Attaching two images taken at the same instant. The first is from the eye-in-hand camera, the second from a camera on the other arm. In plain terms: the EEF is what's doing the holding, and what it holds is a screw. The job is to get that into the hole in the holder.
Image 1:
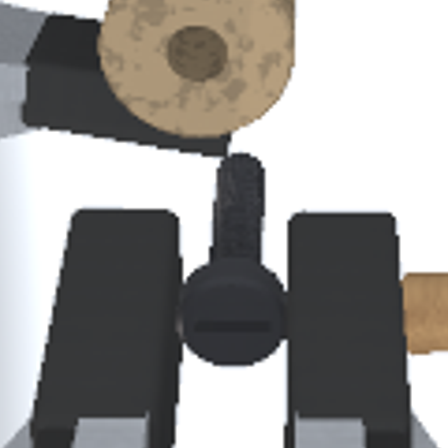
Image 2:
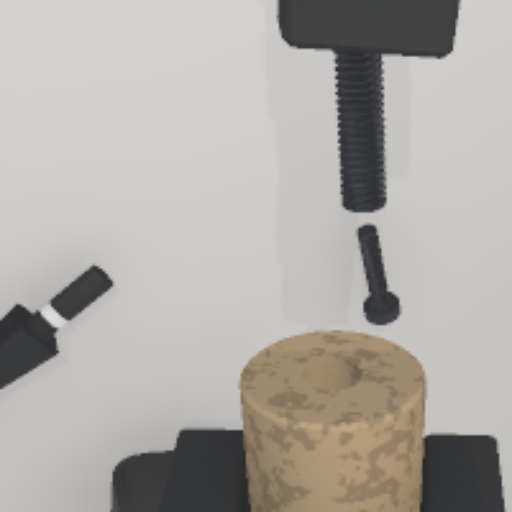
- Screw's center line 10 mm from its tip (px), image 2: [359, 85]
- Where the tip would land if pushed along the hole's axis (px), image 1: [246, 88]
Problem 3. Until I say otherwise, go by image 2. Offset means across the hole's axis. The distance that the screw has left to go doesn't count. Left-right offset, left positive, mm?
-2.9 mm
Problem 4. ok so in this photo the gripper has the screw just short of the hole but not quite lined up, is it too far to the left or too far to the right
too far to the right
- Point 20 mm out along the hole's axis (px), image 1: [181, 172]
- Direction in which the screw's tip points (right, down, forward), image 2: [0.04, 0.79, 0.61]
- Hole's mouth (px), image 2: [333, 374]
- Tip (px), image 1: [240, 172]
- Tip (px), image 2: [364, 204]
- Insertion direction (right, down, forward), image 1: [0.00, -0.55, 0.84]
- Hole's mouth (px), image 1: [197, 53]
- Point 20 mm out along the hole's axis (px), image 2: [328, 158]
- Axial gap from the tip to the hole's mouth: 14.3 mm
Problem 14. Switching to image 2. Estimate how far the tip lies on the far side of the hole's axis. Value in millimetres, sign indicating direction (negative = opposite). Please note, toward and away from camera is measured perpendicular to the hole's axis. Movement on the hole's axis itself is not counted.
+4.6
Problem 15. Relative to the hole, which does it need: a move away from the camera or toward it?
toward
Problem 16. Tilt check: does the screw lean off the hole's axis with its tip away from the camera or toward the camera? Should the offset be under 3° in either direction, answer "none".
none
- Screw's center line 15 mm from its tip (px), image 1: [235, 274]
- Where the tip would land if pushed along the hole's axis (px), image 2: [363, 348]
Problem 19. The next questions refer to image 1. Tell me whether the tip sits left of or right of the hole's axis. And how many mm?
4.6 mm right
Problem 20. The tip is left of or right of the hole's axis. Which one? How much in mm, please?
4.6 mm right
